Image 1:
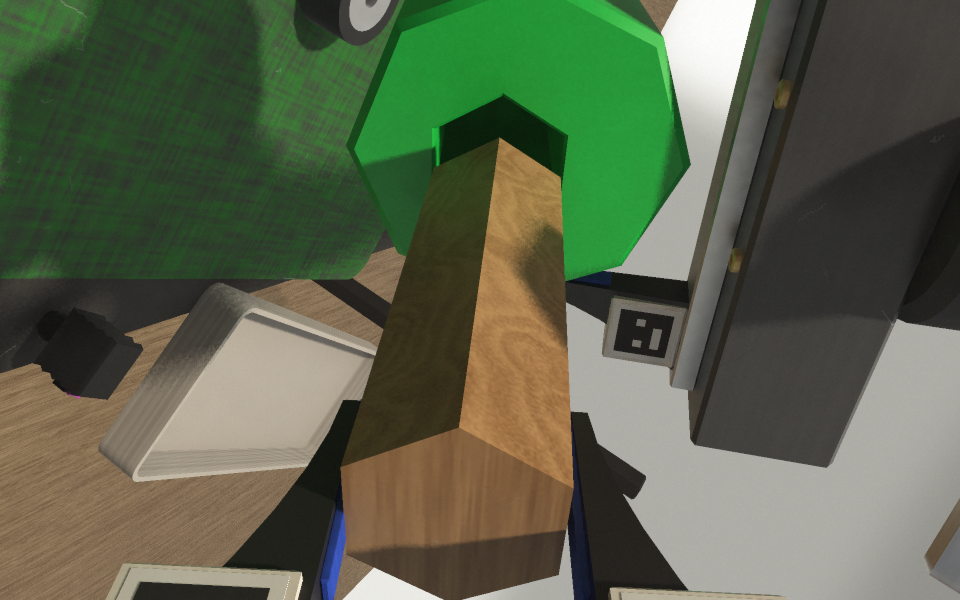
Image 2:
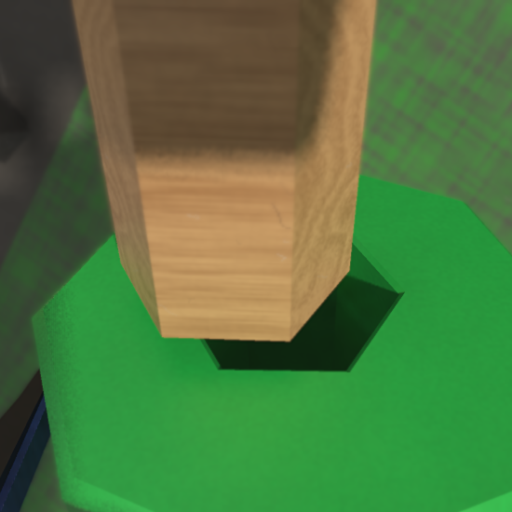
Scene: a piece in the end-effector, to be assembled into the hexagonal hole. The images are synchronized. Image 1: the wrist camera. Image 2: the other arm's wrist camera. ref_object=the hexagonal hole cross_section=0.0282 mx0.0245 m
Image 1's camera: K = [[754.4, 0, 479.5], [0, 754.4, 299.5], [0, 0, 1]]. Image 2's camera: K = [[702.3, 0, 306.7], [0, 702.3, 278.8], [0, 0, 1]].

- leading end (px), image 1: [494, 205]
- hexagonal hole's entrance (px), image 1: [497, 167]
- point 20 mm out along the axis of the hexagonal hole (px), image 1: [497, 216]
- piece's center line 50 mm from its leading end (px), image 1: [474, 362]
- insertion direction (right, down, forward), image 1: [0.02, -0.56, 0.83]
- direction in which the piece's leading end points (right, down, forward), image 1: [0.07, -0.54, 0.84]
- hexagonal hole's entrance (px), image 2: [287, 289]
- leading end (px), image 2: [235, 266]
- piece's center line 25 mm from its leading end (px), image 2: [227, 74]
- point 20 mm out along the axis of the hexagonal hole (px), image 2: [286, 156]
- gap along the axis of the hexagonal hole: 3.6 mm
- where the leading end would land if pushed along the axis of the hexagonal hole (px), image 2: [237, 287]
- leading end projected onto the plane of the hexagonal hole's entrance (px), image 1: [494, 197]

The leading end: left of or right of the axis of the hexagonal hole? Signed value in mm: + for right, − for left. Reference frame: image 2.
-6.3

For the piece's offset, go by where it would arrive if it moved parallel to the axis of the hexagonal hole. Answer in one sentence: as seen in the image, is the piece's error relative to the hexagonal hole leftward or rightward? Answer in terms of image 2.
Its error is leftward.

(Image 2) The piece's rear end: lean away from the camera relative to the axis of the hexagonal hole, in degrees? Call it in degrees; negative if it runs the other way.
+3

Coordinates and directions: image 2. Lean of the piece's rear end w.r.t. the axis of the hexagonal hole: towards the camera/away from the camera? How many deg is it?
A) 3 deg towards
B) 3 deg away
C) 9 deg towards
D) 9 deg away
B

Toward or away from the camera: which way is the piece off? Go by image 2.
Away from the camera

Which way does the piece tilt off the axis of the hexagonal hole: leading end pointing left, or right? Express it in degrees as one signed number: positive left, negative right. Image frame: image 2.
+1

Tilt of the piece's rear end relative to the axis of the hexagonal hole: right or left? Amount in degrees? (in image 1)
left, 3 deg

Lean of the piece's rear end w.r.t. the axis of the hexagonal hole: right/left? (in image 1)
left
